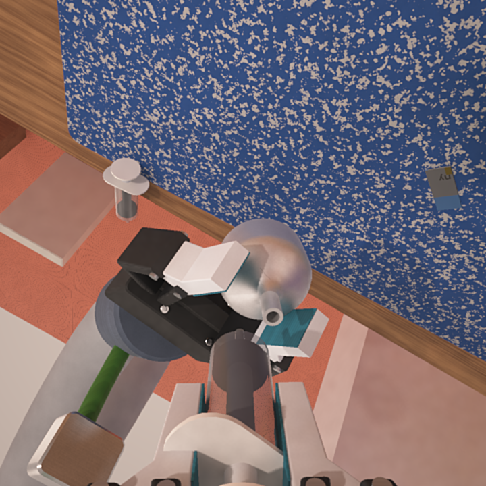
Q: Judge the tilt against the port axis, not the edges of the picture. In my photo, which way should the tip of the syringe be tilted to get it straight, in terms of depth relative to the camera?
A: Toward the camera
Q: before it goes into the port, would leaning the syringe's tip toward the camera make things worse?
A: no
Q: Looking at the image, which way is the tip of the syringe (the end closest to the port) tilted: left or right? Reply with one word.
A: right
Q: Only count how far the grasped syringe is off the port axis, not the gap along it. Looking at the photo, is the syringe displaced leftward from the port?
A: Yes
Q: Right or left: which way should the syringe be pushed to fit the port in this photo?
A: It should be pushed to the right.
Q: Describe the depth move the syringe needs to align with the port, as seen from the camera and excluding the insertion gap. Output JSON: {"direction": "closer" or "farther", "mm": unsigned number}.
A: {"direction": "closer", "mm": 4}
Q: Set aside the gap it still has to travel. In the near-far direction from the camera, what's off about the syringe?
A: It's too far from the camera.
